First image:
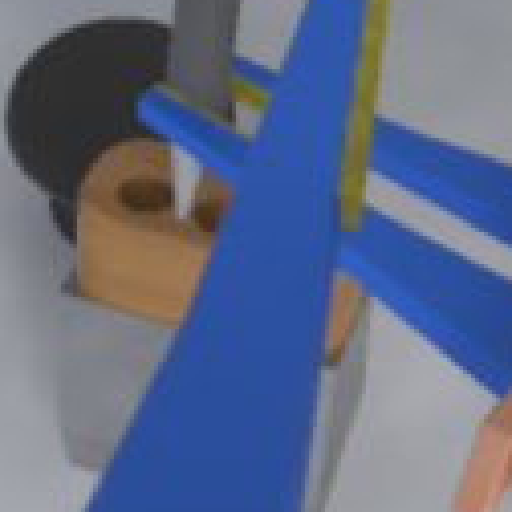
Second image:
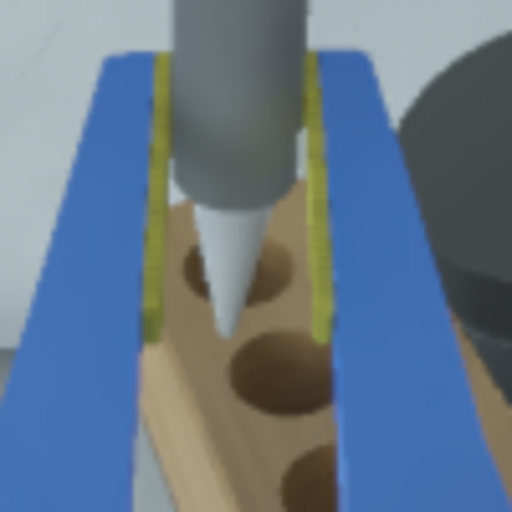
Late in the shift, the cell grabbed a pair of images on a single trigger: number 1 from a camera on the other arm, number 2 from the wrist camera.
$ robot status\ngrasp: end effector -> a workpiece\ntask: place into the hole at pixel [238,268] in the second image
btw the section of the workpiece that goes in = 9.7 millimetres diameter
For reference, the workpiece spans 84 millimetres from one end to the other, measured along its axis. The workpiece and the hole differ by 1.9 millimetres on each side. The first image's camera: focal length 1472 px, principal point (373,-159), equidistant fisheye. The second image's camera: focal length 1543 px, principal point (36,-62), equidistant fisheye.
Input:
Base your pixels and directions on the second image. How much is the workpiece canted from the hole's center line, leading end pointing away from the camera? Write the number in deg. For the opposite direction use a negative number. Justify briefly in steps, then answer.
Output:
If it were straight, the workpiece would be seen about 45° from end-on
It's seen about 44° from end-on
Its tail end leans 45 - 44 = 1° closer to the camera, so its leading end points farther from the camera
Answer: 1
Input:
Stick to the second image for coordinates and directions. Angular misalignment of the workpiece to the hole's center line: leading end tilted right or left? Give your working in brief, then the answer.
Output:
Leading end at (227,330)
30 mm back along its center line: (236,128)
If it were straight, that would be at (226,123)
The difference has a component of 9.7 px right
At about 9.76 px/mm, that's 9.7 / 9.76 = 1.0 mm
Its tail end leans asin(1.0 / 30) = 2° that way, so its leading end points left
Answer: Left
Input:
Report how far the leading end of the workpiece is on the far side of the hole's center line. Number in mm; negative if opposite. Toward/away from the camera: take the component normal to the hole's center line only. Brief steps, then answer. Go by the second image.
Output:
The second image: leading end at (227,330), hole at (238,268)
The first image: leading end at (181,217), hole at (146,195)
Let g be the gap along the axis, d the offset away from the second image's camera, and s the offset to the right in the second image
s ≈ -1.3 mm
In the second image it looks -7.2 mm out along the axis: 0.73 g + 0.68 d = -7.2
In the first image it looks 7.9 mm across the axis (right is positive): -0.8 d + 0.6 s = 7.9
Solving: g = 0.2 mm, d = -10.8 mm
Answer: -10.8
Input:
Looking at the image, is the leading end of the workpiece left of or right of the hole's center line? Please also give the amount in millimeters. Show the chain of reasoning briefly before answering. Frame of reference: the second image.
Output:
Leading end at (227,330), hole at (238,268)
Gap along the axis ≈ 0.2 mm
Pushed straight in, it lands at (227,332)
Its miss has a component of 11.4 px left
Scale that way ≈ 8.53 px/mm
Offset = 11.4 / 8.53 = 1.3 mm
Answer: 1.3 mm left
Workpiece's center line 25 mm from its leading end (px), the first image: (192,125)
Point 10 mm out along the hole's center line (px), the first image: (148,159)
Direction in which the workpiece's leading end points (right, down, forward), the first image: [-0.16, 0.91, 0.38]
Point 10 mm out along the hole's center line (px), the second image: (239,204)
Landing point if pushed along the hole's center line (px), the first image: (181,218)
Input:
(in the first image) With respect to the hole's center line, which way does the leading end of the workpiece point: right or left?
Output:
Left
